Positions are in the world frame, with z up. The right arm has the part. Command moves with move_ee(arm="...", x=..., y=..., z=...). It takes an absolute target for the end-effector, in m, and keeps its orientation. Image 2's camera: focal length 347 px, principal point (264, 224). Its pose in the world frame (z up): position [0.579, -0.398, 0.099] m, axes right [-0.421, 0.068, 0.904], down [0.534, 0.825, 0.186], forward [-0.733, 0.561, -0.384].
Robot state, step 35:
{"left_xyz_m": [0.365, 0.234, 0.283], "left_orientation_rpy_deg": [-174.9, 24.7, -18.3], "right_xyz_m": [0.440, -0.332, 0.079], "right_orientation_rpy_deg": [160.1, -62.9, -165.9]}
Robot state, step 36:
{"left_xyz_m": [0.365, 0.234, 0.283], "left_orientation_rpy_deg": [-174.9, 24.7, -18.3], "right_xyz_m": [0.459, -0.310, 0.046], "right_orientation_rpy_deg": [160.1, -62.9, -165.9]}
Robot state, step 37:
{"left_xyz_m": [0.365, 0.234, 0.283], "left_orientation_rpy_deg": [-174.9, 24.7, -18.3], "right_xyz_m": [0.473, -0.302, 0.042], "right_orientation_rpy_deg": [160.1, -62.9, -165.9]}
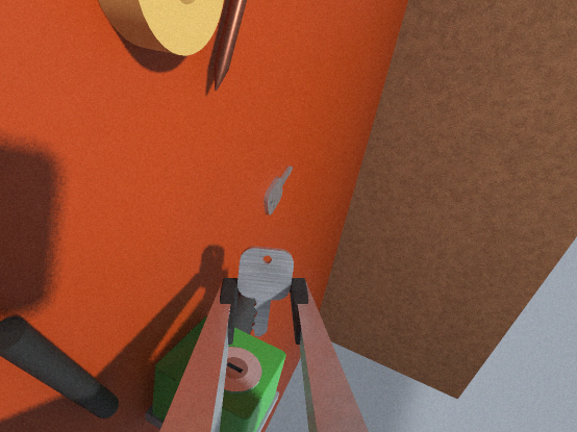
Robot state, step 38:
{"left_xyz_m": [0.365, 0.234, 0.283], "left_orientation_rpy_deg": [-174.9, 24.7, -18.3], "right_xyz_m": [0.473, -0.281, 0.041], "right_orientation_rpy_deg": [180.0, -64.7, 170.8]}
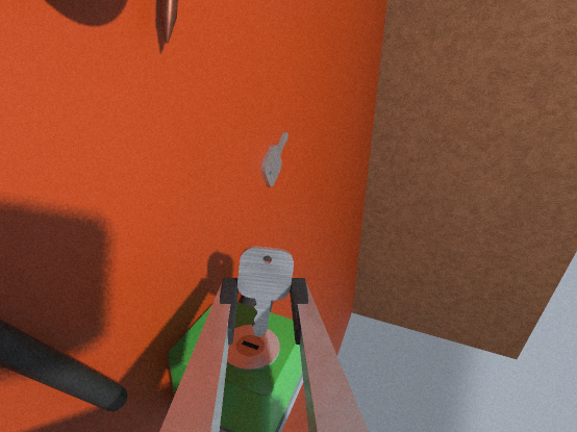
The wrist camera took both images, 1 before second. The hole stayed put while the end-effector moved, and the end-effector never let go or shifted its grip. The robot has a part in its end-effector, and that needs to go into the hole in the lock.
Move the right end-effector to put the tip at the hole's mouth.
move_ee(arm="right", x=0.474, y=-0.273, z=0.037)
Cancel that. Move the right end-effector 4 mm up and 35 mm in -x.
move_ee(arm="right", x=0.438, y=-0.281, z=0.045)
